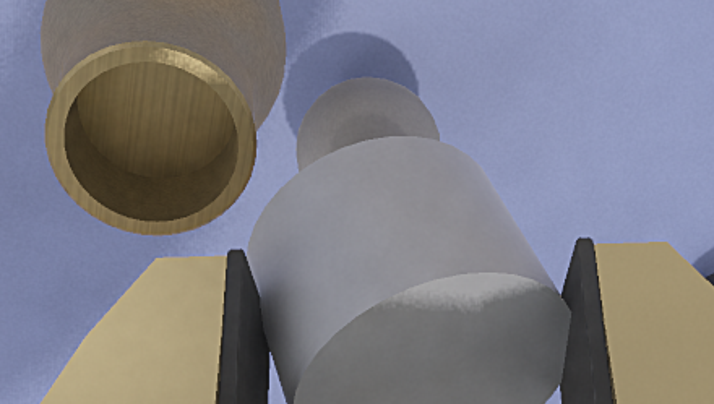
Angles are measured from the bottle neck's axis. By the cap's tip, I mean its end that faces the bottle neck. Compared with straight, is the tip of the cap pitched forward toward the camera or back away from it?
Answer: The tip is pitched forward toward the camera.
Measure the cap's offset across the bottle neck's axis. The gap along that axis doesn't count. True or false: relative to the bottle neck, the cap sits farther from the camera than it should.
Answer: True
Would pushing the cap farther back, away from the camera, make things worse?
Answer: Yes
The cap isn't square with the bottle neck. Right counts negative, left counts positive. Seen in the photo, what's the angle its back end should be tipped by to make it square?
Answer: 9°
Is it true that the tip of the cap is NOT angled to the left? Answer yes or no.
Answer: no
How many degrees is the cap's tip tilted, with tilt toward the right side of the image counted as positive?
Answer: -9°
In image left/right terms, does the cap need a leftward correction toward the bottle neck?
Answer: Yes
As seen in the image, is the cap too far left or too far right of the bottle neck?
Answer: Too far right
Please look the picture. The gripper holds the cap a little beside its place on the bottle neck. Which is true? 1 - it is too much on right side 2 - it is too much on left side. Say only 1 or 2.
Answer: 1
